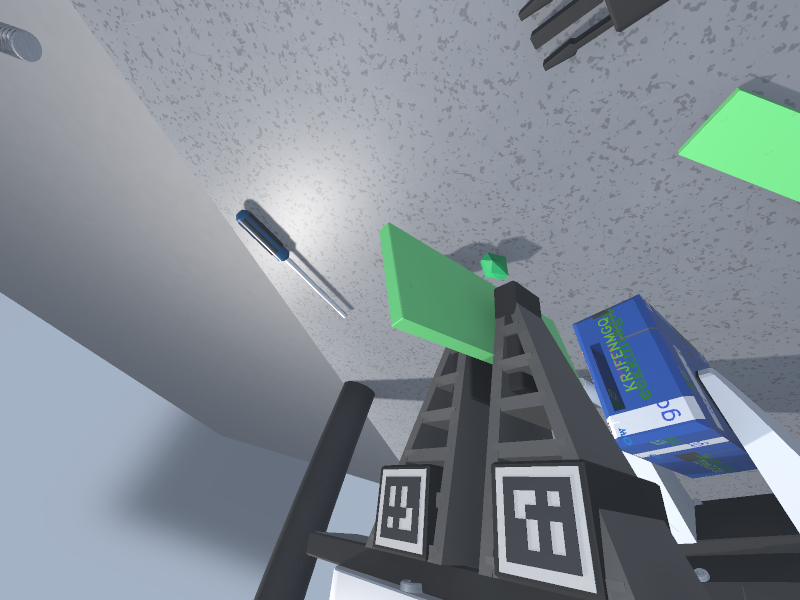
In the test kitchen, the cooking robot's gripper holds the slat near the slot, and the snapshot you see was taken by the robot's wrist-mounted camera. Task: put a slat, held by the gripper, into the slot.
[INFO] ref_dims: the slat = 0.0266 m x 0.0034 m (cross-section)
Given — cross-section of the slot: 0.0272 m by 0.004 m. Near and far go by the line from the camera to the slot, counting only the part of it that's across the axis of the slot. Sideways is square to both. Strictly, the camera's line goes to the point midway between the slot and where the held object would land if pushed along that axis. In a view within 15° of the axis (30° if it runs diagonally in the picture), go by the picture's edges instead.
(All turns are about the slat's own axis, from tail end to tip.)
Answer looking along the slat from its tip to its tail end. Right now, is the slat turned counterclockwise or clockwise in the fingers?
Clockwise

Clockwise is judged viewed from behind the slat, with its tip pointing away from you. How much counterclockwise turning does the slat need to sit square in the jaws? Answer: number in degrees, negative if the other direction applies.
-12

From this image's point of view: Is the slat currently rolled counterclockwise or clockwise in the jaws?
Counterclockwise

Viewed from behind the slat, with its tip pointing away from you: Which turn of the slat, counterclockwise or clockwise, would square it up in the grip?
Clockwise
